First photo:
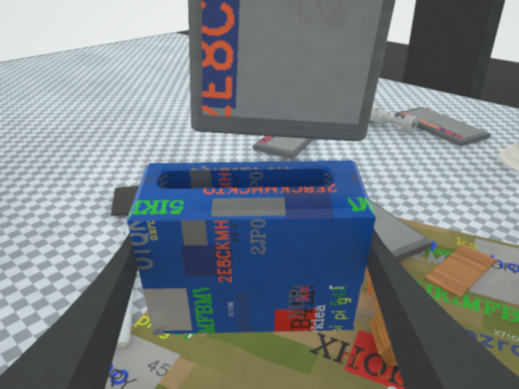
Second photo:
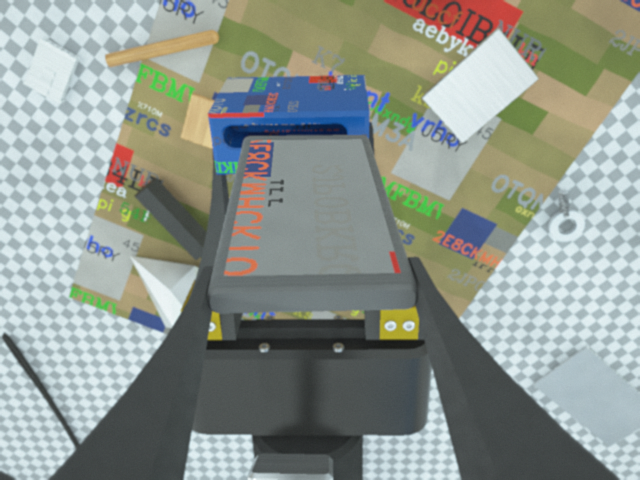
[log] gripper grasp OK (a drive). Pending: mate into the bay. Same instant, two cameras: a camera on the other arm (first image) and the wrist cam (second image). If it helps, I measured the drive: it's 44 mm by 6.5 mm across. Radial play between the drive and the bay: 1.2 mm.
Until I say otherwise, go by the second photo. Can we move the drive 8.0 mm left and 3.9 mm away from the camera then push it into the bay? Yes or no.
No. Swing the drive's tail end 3° left and 3° away from the camera, pivoting on its leading end. Then make that move, and guide it straight in.

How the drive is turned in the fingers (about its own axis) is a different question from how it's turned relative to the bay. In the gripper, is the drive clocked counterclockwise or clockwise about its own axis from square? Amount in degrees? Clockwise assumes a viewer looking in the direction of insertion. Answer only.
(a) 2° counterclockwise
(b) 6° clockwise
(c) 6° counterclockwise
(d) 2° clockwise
d
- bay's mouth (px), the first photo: [245, 176]
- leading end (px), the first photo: [278, 132]
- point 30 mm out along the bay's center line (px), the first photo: [242, 65]
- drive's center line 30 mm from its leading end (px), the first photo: [290, 5]
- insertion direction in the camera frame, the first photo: [0.00, 0.80, 0.59]
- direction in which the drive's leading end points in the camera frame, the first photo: [-0.06, 0.83, 0.55]
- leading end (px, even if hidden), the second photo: [306, 143]
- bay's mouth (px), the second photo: [285, 136]
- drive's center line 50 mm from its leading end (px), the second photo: [309, 209]
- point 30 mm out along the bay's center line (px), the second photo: [277, 172]
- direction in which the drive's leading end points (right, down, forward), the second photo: [-0.04, -0.51, 0.86]
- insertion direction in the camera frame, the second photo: [0.03, -0.55, 0.83]
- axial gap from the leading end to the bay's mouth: 11.8 mm
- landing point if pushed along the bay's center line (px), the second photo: [307, 130]
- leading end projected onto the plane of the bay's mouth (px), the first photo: [277, 171]
